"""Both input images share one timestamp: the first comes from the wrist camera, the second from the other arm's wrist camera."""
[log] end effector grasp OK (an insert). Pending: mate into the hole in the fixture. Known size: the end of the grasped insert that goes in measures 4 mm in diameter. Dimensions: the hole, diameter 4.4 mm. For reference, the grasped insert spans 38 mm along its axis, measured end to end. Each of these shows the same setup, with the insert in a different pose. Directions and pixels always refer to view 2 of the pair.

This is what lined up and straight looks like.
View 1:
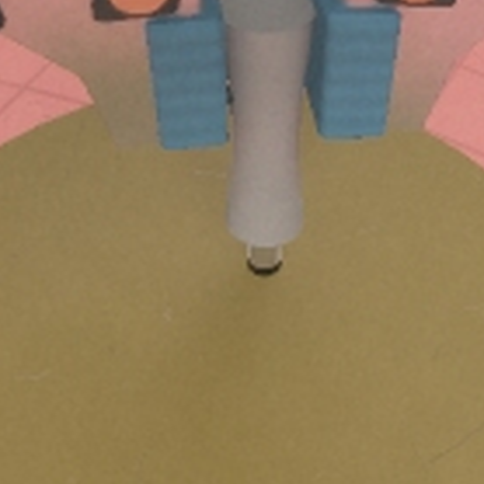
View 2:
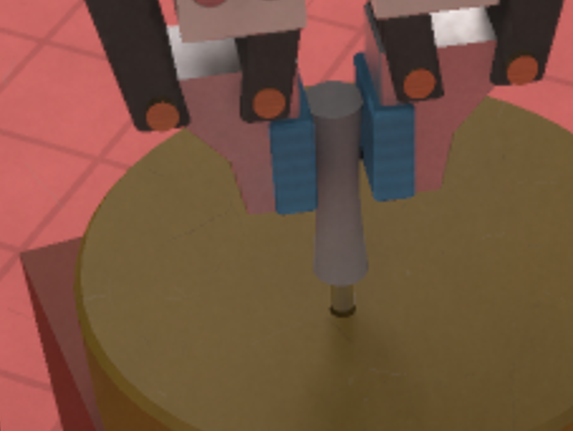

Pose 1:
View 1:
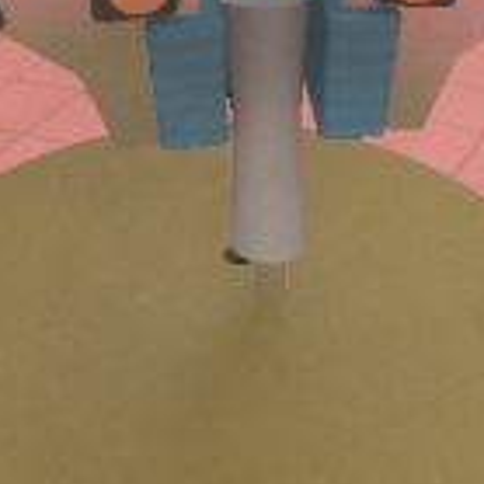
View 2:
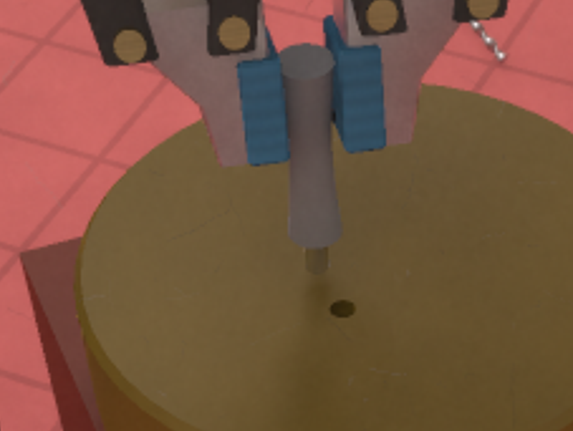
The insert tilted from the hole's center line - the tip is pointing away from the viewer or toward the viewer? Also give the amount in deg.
0°
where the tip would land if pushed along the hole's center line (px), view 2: (318, 275)

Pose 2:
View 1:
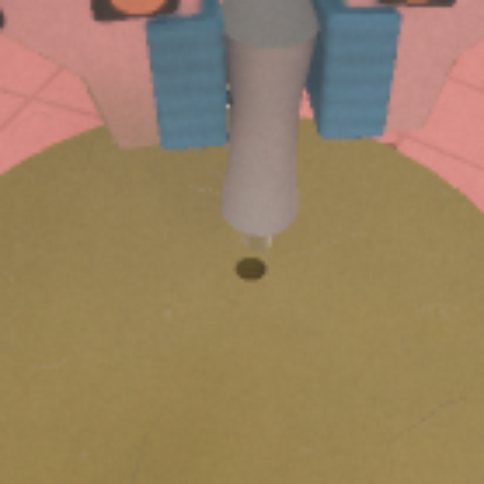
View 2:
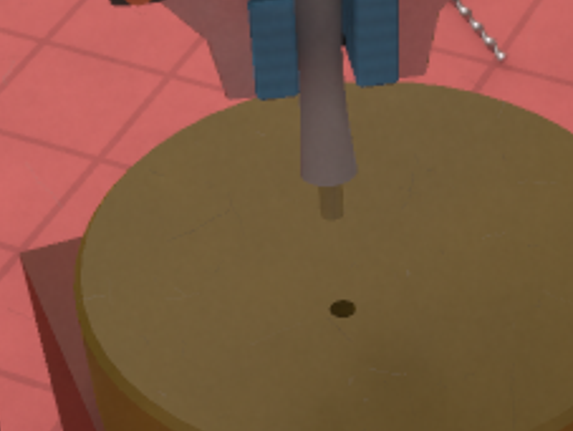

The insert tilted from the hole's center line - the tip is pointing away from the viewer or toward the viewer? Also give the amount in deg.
toward, 7°
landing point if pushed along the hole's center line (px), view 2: (336, 284)

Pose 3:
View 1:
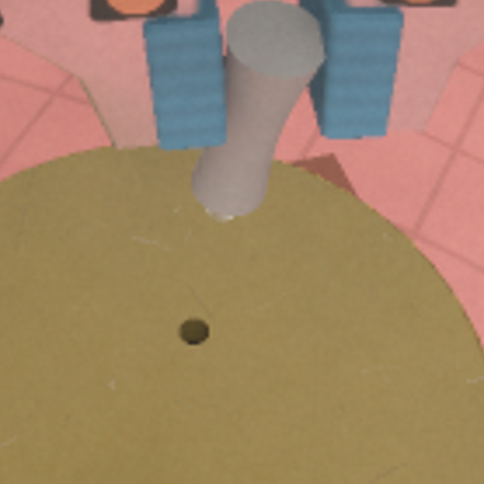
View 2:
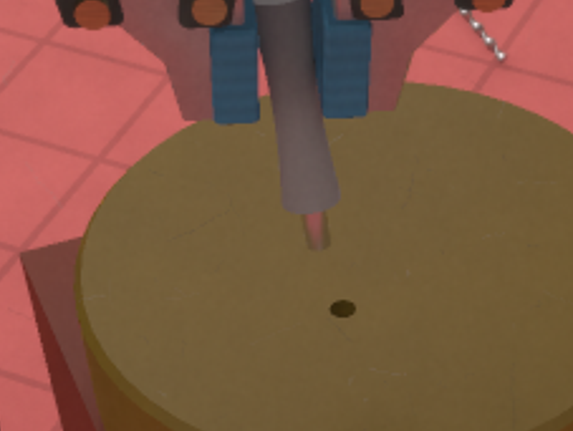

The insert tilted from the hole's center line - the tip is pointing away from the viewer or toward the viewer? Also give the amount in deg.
toward, 11°
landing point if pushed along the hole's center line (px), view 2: (324, 343)
